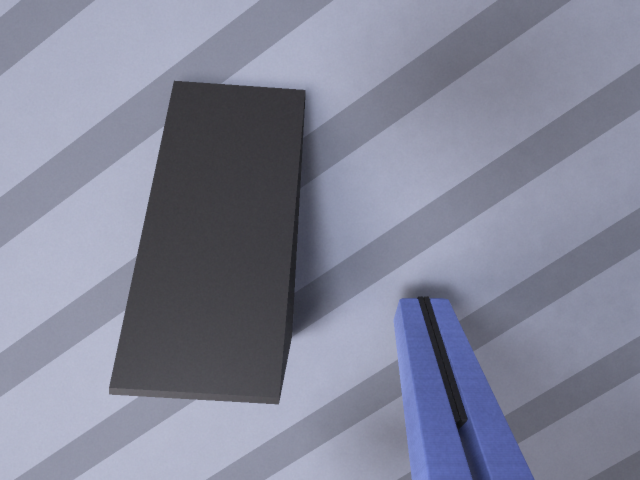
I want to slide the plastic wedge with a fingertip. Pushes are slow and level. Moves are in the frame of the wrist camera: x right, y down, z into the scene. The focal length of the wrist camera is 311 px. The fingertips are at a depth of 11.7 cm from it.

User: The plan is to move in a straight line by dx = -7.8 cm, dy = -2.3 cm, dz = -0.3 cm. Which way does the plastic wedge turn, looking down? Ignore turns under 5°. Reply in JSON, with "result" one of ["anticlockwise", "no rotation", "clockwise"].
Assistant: {"result": "no rotation"}
